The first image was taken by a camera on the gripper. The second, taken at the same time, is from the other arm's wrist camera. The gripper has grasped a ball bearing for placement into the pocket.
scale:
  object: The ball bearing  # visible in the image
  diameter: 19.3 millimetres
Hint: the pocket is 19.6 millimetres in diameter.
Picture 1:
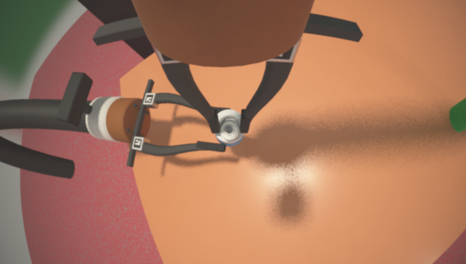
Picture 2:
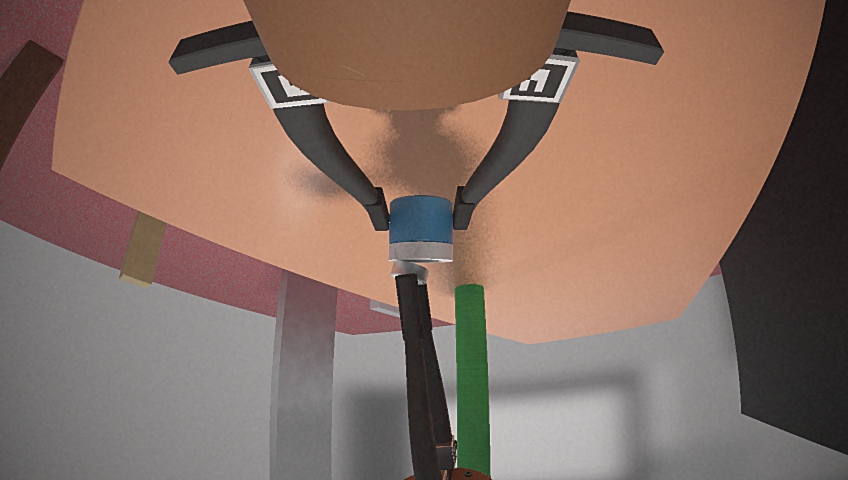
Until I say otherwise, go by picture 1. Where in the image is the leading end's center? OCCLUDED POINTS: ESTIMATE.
(230,130)

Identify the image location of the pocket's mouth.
(229,125)

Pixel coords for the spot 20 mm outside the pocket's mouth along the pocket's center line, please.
(228,119)

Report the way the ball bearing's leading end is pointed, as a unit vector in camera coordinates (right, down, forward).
[0.22, 0.02, 0.98]

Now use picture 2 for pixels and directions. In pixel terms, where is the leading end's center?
(411,266)

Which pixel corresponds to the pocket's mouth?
(420,261)

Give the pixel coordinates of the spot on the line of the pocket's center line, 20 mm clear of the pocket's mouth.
(420,299)

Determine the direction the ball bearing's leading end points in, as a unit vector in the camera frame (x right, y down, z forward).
[0.23, -0.92, 0.30]

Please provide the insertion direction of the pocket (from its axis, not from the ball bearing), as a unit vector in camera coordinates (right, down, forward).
[0.00, -0.99, 0.13]

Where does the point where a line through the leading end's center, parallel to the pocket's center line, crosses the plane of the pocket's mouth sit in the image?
(411,261)

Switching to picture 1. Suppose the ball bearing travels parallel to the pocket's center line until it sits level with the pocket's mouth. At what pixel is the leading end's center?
(230,130)

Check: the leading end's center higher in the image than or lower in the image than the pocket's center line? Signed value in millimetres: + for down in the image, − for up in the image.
+5.4

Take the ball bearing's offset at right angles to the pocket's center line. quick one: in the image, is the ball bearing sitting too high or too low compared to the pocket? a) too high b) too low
b

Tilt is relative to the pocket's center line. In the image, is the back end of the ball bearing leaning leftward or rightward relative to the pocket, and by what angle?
Leftward, 13°

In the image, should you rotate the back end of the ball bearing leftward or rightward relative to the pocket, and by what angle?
Rightward, 13°

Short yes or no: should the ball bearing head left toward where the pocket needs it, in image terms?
Yes

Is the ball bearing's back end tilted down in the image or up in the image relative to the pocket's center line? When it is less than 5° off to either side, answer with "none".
down

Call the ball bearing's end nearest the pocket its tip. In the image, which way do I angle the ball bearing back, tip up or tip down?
Tip down
